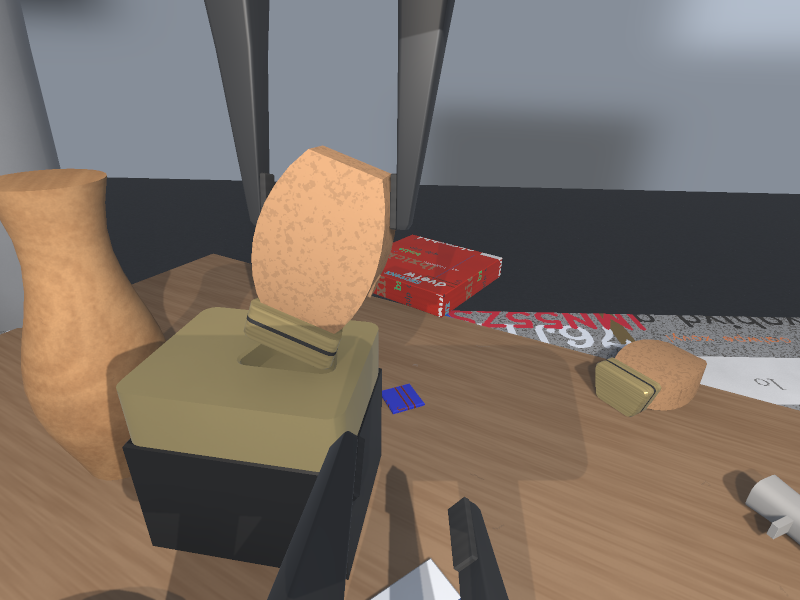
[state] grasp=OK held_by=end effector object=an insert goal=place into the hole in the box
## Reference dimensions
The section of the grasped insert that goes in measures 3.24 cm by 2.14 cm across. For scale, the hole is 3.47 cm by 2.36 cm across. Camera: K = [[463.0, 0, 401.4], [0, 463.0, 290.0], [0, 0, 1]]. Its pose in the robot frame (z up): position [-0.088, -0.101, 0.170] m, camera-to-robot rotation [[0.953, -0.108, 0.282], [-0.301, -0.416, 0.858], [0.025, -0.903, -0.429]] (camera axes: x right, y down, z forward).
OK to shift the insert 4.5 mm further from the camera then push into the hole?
Not yet. Tilt the insert's rear end 18° to the left and 5° further from the camera, pivoting on its tip. Roll it 2° anticlockwise, as seen from its rear end. Then make that move, and guide it straight in.

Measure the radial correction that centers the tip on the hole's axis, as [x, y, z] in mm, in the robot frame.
[-0.5, 4.5, 0.0]

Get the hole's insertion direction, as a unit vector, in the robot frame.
[0.00, 0.00, -1.00]

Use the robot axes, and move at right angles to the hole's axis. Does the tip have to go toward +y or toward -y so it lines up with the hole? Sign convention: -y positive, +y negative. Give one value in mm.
-4.5

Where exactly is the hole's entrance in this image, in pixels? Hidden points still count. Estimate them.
[294, 349]

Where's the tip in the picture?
[296, 339]

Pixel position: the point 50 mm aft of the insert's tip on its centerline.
[335, 212]

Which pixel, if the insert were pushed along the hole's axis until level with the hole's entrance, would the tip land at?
[297, 356]

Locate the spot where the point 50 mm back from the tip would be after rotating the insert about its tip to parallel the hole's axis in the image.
[284, 202]
